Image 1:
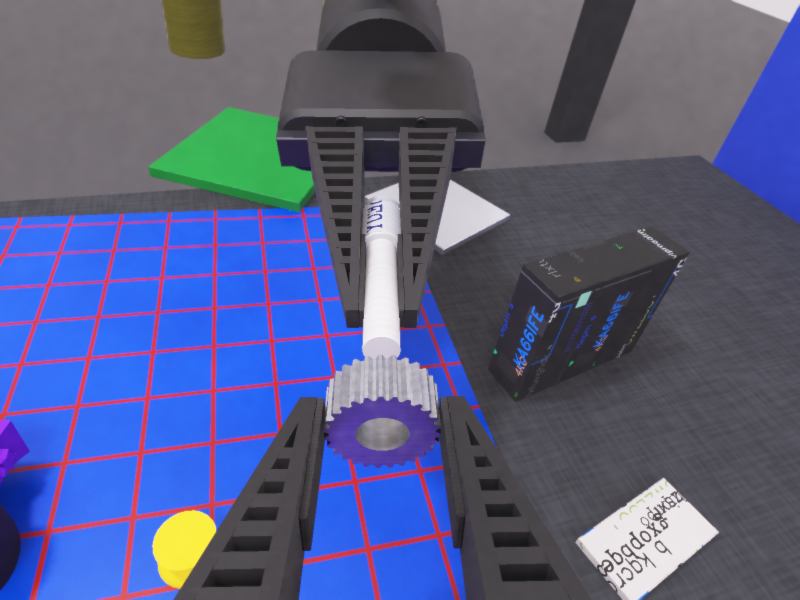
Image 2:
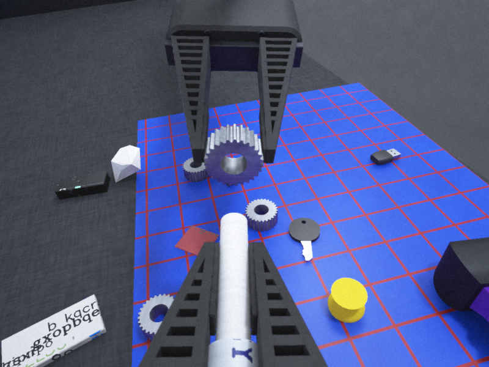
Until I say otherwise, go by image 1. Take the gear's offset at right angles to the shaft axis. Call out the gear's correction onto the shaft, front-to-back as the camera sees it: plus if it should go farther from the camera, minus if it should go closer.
+11.4 mm
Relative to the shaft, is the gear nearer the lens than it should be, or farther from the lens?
Nearer
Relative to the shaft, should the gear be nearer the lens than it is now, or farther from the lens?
Farther
